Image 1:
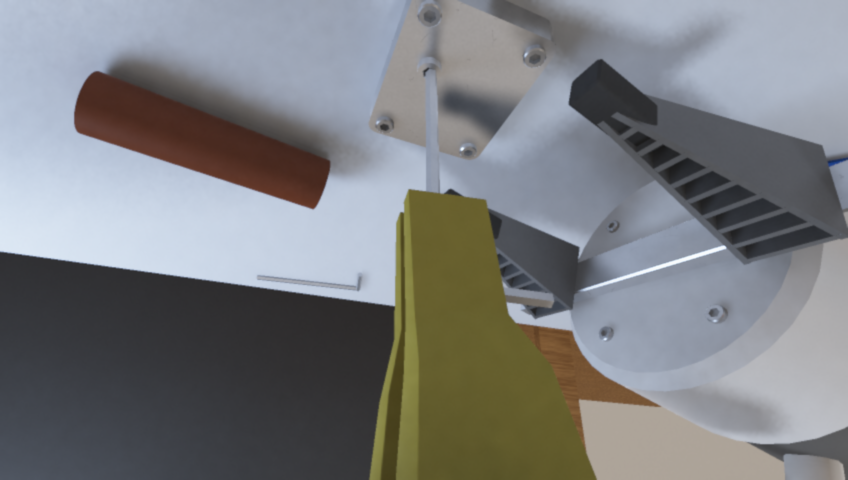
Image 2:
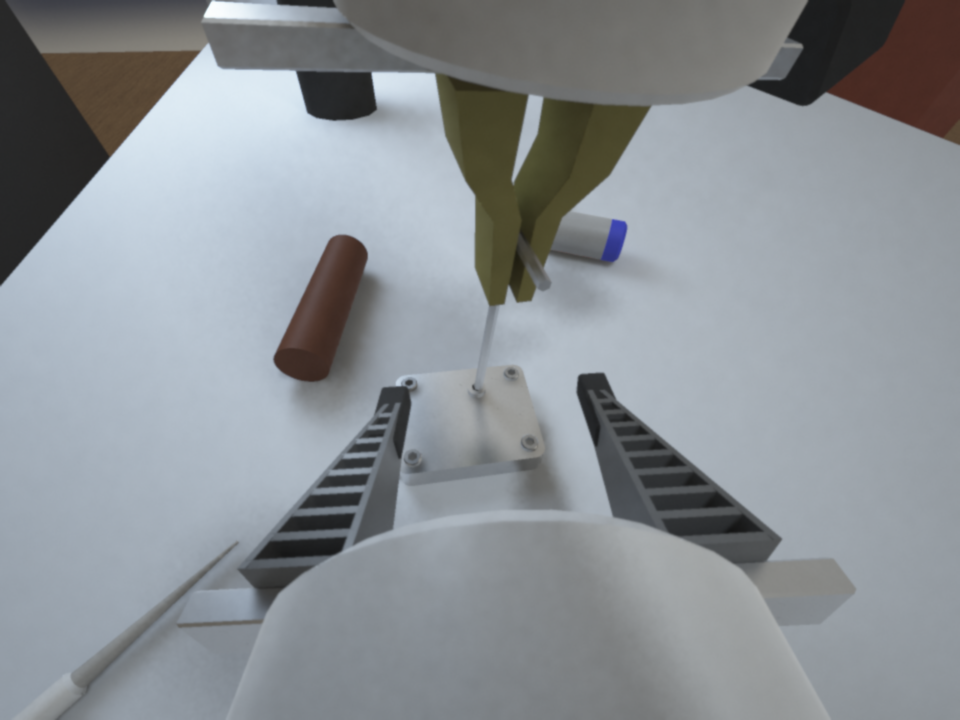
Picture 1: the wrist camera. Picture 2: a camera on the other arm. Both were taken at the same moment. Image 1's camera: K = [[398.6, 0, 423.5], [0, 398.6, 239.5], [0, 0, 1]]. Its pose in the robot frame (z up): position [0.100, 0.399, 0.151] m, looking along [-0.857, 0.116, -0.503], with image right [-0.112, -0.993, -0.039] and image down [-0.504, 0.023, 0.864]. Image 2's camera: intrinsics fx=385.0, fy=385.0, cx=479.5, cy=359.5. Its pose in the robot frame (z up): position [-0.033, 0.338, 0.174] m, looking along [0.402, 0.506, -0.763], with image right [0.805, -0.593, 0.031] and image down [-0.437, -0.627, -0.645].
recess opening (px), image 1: [429, 73]
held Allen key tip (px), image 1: [431, 73]
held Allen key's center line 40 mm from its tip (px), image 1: [432, 170]
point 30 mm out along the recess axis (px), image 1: [425, 149]
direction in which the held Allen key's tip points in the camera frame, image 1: [0.00, -0.82, 0.57]
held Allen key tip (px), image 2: [478, 387]
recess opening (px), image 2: [476, 386]
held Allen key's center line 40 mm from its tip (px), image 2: [492, 313]
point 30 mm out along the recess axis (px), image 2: [478, 334]
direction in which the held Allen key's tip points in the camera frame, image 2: [-0.12, 0.65, 0.75]
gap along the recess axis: 0.3 mm
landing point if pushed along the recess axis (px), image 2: [478, 387]
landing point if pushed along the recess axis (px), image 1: [431, 72]
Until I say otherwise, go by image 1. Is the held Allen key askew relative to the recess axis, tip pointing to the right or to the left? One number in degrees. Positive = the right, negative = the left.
-2
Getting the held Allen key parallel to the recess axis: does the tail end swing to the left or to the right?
left
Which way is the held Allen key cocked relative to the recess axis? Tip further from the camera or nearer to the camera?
further
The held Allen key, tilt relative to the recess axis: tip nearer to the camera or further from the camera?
further
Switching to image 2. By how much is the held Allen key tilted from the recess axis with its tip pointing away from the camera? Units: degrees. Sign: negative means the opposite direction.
-1
